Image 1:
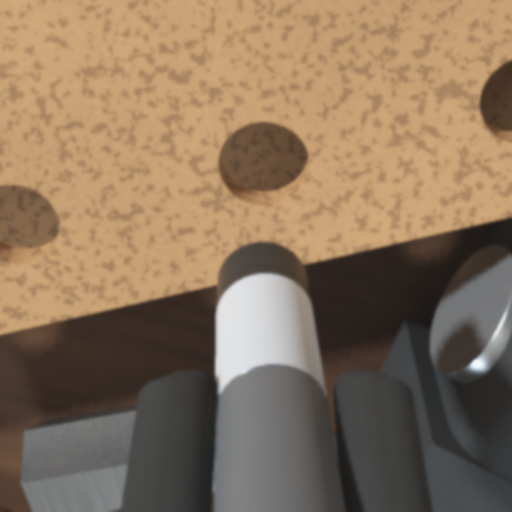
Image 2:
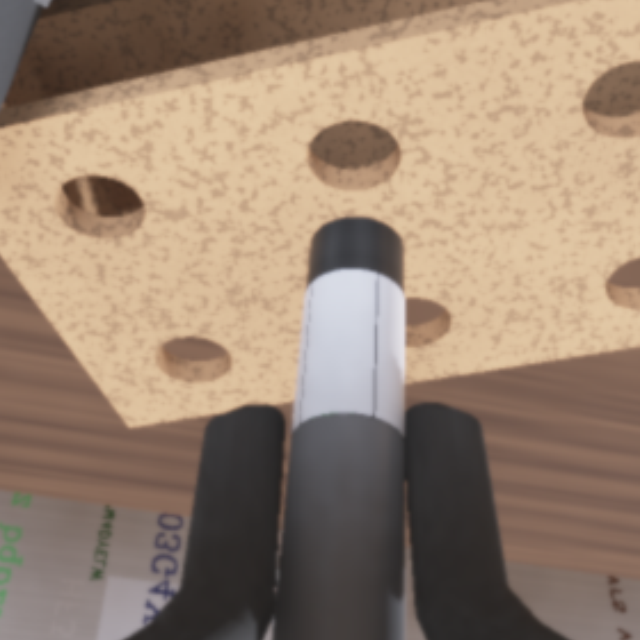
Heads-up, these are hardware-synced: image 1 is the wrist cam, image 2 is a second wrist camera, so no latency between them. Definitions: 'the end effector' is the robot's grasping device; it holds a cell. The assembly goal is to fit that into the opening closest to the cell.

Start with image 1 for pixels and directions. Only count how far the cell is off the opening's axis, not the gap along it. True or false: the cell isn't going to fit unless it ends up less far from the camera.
True
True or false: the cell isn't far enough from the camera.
False
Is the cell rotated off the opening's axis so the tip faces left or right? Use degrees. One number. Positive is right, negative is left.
-3
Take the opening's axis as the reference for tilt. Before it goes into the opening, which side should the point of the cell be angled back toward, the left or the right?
It should be angled back toward the right.
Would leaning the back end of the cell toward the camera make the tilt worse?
Yes
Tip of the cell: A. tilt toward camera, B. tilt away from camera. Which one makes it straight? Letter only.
A
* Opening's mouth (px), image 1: [263, 164]
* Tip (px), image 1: [261, 279]
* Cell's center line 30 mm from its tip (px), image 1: [275, 456]
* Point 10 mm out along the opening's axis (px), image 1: [262, 197]
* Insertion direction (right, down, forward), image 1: [0.00, -0.36, 0.93]
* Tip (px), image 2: [357, 245]
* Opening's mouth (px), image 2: [353, 156]
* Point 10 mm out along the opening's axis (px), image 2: [355, 211]
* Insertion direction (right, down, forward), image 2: [-0.01, -0.65, 0.76]
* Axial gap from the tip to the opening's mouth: 20.7 mm
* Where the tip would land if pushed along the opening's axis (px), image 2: [354, 125]
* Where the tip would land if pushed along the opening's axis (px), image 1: [264, 199]
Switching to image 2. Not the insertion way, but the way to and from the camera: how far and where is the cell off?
5.3 mm too close to the camera
